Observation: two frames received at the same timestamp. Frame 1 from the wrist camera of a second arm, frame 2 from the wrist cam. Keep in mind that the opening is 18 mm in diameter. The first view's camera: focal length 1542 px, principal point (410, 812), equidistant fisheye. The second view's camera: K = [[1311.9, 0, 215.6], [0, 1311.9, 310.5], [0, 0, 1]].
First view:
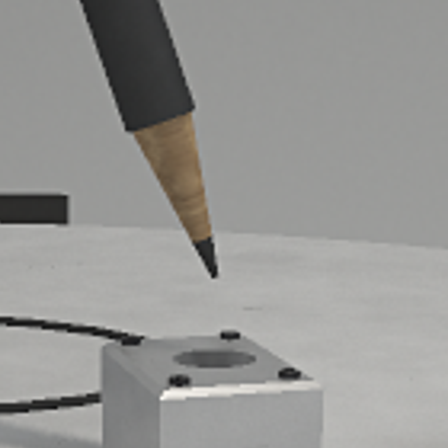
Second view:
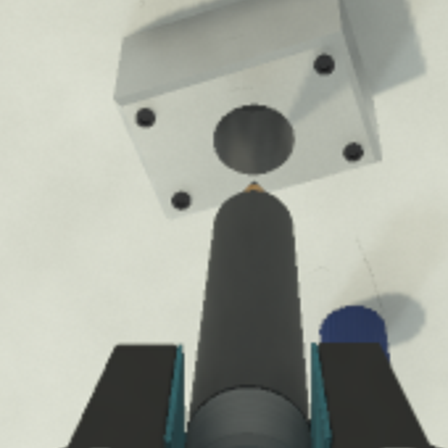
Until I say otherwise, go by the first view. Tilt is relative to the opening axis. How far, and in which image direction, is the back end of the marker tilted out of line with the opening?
20° to the left
